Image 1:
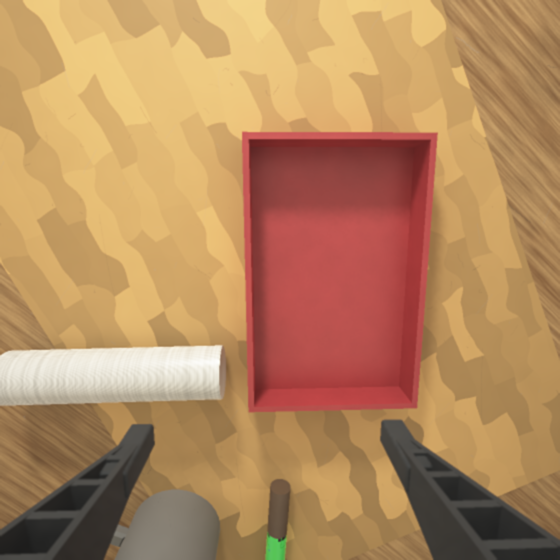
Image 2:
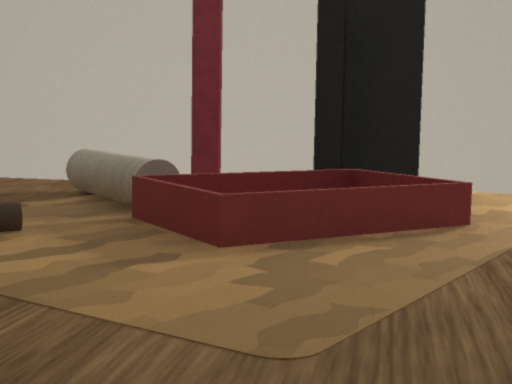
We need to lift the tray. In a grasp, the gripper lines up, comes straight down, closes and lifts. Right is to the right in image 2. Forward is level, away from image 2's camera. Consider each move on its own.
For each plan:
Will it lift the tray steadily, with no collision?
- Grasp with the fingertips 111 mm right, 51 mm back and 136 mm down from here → Yes.
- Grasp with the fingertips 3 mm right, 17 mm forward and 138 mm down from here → Yes.
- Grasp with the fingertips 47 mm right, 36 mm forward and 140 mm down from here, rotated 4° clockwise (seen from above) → Yes.
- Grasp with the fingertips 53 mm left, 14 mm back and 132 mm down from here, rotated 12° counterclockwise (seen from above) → No.
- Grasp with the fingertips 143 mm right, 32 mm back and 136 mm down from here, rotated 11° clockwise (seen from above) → No.
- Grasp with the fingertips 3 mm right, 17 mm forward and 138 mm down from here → Yes.
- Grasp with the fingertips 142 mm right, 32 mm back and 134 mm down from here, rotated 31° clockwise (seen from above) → No.
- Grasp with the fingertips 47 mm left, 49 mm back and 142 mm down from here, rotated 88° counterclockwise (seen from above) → Yes.
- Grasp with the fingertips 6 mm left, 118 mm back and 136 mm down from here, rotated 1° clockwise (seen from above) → No.
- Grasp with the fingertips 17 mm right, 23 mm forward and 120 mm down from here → No.
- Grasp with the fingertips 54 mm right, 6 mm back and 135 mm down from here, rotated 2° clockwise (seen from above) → No.
